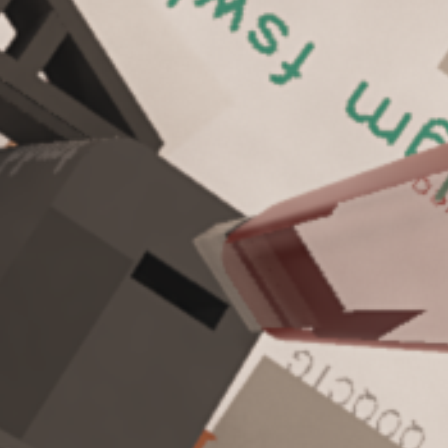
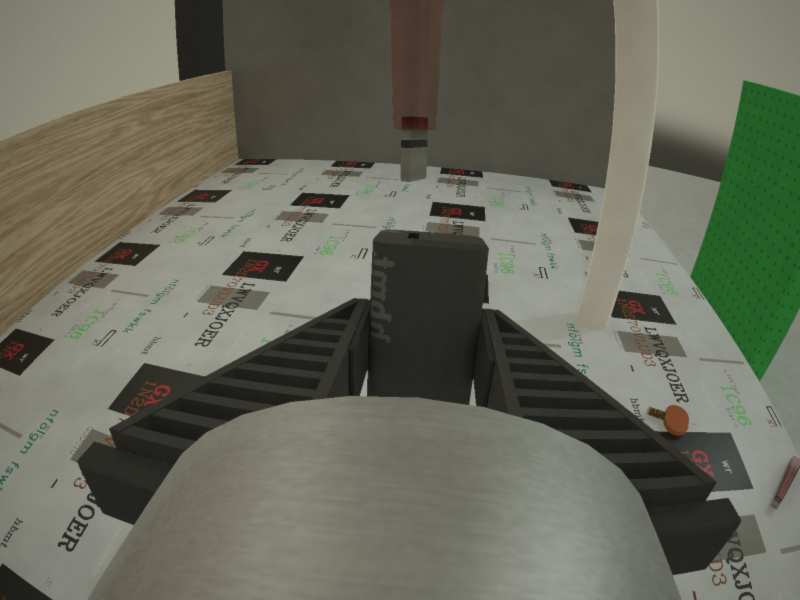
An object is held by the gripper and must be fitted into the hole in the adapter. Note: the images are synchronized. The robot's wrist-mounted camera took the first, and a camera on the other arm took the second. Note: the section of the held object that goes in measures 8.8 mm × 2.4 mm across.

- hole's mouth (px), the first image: (180, 291)
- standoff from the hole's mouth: 13.9 mm
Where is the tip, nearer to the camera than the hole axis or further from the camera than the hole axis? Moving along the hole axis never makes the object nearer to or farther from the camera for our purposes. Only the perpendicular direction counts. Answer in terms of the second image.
nearer
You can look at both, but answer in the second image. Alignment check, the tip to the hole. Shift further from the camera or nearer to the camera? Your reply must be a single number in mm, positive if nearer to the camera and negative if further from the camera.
-1.8
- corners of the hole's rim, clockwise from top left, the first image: (146, 249), (229, 305), (213, 331), (129, 276)
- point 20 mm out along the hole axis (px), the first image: (277, 302)
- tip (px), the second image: (413, 179)
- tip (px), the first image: (232, 278)
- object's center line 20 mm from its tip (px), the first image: (327, 265)
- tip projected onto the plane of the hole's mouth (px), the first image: (168, 272)
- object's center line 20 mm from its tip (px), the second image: (415, 96)
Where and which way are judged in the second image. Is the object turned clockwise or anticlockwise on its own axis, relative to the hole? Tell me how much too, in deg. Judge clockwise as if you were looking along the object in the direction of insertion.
24.8° clockwise
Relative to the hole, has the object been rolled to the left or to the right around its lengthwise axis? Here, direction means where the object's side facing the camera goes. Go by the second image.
left
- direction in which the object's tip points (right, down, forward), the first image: [-0.54, 0.07, 0.84]
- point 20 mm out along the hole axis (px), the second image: (419, 155)
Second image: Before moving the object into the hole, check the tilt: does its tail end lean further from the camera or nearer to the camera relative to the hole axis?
nearer
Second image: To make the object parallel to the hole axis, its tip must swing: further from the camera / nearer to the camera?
nearer
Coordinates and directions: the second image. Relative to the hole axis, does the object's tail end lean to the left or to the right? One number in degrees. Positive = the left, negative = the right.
2.3
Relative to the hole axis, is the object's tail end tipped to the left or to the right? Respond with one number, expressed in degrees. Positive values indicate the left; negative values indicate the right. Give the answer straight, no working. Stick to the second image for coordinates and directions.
2.3
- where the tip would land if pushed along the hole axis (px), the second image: (410, 236)
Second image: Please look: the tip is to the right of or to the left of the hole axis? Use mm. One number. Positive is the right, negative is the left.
-0.9
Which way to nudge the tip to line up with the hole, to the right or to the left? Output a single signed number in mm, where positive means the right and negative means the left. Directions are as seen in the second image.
0.9
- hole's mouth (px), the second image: (413, 235)
